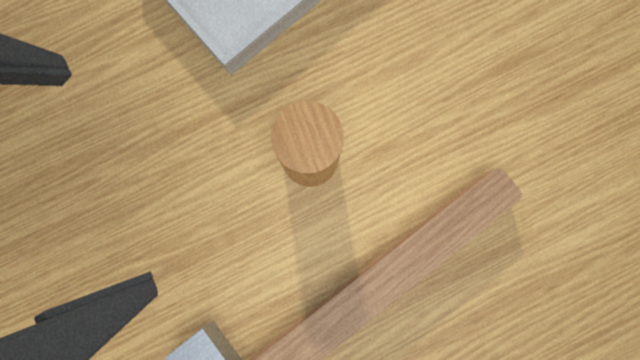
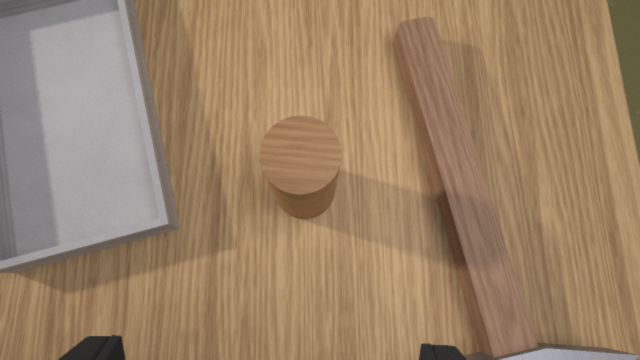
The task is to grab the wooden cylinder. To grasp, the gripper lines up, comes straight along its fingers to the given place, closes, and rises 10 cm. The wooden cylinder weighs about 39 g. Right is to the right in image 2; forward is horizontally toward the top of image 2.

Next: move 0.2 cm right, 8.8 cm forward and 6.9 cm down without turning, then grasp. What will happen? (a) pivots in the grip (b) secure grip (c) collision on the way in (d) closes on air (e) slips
e
